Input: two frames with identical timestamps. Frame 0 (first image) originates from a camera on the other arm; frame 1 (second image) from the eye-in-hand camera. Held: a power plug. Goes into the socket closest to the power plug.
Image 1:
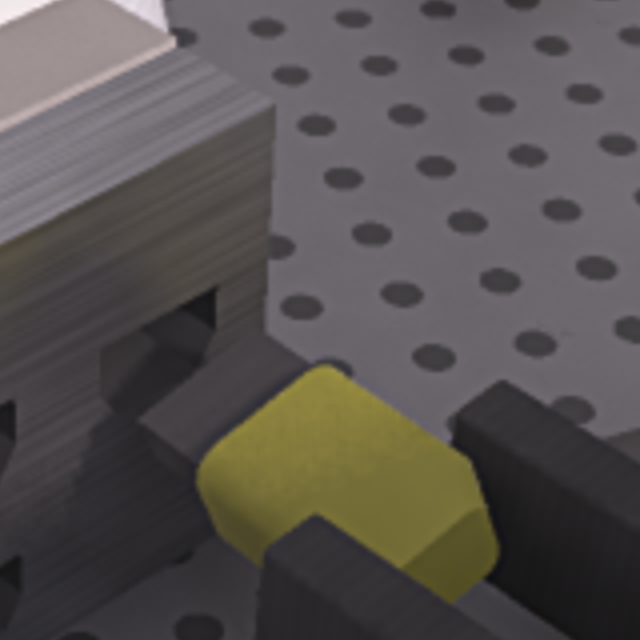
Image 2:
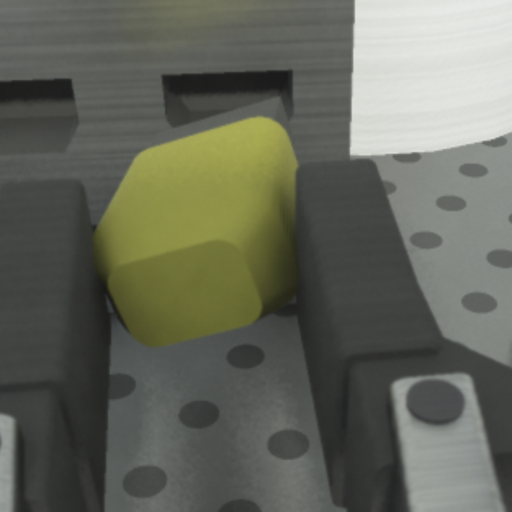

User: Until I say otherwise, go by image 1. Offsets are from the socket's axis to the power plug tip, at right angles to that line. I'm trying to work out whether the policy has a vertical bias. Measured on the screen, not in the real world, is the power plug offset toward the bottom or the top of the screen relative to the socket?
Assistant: Bottom

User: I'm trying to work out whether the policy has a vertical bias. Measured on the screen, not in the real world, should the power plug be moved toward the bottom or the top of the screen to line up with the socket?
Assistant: Top

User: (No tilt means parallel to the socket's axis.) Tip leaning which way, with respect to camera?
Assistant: Away from the camera.

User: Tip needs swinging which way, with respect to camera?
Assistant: Toward the camera.

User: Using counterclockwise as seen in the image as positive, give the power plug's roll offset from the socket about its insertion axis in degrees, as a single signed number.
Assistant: 17

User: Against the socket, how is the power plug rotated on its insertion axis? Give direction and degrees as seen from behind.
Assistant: Anticlockwise 17°

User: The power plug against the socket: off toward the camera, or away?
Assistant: away

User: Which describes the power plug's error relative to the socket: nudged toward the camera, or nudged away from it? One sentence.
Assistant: It's nudged away from the camera.

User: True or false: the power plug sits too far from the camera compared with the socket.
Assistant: True
